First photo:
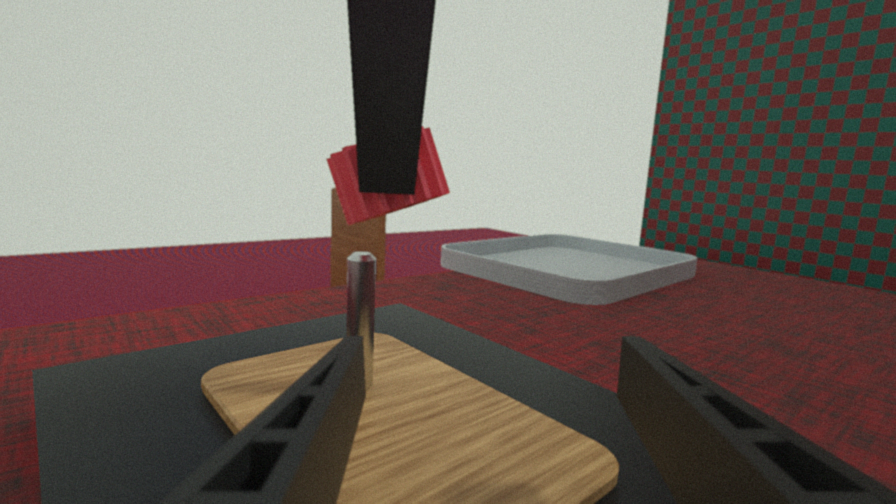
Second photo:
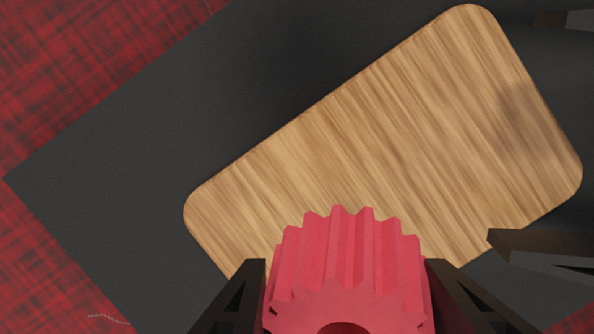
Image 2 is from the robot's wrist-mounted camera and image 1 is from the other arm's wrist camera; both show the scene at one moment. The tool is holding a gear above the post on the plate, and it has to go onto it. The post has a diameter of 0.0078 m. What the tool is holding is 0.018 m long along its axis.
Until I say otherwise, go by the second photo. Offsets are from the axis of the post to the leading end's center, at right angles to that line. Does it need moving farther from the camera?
Yes.

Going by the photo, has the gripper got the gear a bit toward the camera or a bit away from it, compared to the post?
A bit toward the camera, 10 mm.

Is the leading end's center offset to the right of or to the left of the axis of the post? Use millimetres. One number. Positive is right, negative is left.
-1

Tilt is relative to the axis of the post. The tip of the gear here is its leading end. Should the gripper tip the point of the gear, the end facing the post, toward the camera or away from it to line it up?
Away from it

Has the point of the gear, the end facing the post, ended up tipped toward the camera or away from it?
Toward the camera

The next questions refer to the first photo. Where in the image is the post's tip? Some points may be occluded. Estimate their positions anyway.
[361, 253]

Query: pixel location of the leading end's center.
[399, 209]

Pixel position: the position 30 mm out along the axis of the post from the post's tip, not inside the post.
[364, 141]

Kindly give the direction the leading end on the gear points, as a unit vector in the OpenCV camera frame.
[0.30, 0.95, 0.08]

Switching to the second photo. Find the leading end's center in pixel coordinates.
[348, 263]

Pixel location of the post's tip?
[358, 281]

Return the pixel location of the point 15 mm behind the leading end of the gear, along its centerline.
[345, 324]

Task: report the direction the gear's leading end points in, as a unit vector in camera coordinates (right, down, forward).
[0.12, -0.55, 0.82]

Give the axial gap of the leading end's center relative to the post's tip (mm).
12 mm

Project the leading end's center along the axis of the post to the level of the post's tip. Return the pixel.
[343, 240]

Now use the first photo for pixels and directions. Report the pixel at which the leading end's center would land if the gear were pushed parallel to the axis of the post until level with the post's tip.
[398, 252]
